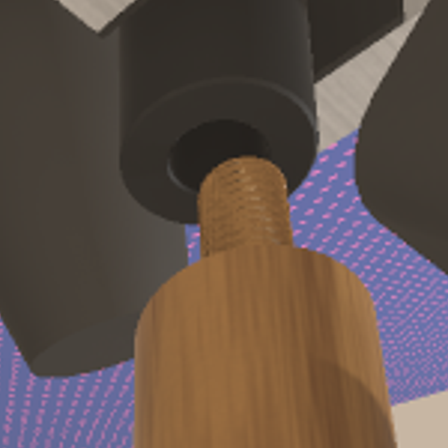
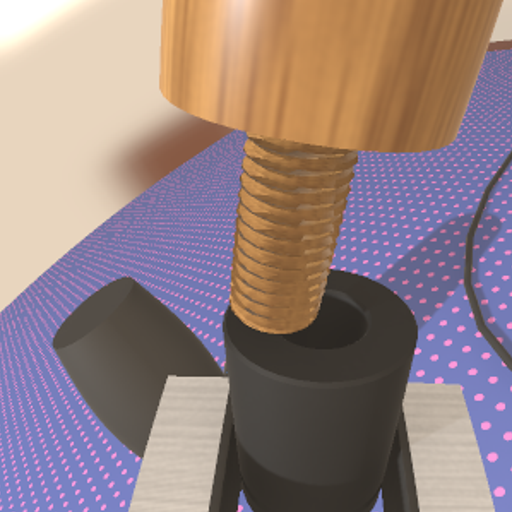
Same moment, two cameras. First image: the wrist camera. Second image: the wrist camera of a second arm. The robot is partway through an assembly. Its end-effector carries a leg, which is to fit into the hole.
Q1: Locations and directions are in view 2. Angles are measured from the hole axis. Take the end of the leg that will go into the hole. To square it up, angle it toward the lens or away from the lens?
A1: Toward the lens
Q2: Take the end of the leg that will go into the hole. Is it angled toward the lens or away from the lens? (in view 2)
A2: Away from the lens
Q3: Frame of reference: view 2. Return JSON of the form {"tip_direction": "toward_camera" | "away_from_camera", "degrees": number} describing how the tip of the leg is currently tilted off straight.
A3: {"tip_direction": "away_from_camera", "degrees": 7}
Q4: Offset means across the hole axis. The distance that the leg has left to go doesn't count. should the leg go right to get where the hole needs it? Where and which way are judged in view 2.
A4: yes
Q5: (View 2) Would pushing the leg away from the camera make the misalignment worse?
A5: Yes
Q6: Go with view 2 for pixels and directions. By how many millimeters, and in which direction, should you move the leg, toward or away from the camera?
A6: 0.8 mm toward the camera
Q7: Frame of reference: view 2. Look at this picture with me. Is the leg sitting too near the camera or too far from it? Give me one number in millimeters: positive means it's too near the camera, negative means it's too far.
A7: -0.8 mm
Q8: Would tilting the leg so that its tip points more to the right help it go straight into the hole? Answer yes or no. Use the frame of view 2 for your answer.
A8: yes
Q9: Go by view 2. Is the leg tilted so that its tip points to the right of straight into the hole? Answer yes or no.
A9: no
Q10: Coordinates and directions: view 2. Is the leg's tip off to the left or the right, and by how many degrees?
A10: The left, 8°
